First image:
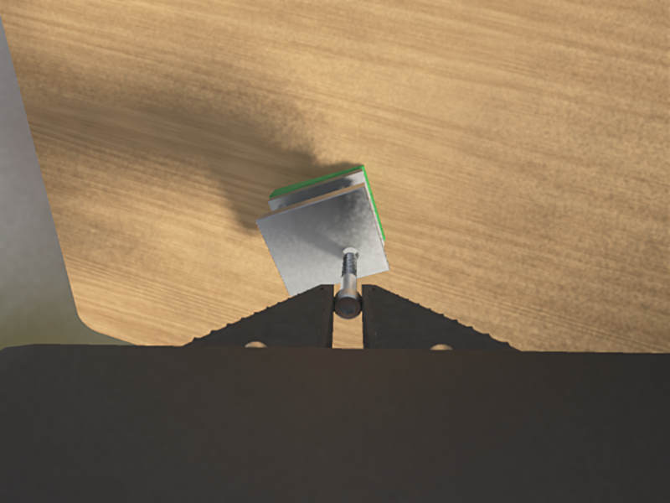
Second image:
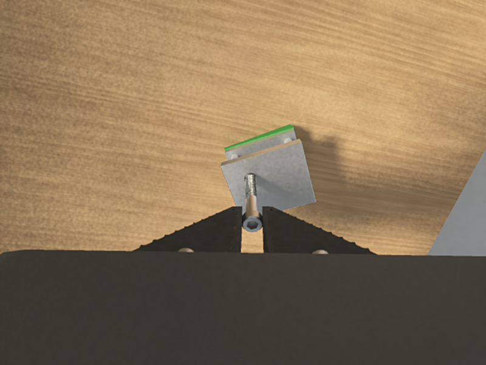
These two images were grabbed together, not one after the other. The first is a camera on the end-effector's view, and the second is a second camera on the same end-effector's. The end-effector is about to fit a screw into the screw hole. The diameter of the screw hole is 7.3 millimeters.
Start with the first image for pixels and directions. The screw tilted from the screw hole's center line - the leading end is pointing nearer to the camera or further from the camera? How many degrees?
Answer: 5 degrees further
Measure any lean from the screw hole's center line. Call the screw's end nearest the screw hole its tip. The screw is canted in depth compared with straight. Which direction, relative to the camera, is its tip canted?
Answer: Away from the camera
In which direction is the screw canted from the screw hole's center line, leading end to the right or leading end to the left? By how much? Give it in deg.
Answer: 1 degree right
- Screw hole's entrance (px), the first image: (350, 255)
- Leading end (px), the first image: (350, 258)
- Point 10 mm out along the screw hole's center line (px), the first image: (350, 266)
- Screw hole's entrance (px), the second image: (250, 178)
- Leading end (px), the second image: (250, 178)
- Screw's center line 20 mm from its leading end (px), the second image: (251, 198)
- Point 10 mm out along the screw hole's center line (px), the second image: (250, 185)
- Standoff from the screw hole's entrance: 1.9 mm
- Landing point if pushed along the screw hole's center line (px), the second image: (250, 177)
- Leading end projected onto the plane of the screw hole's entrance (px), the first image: (350, 256)
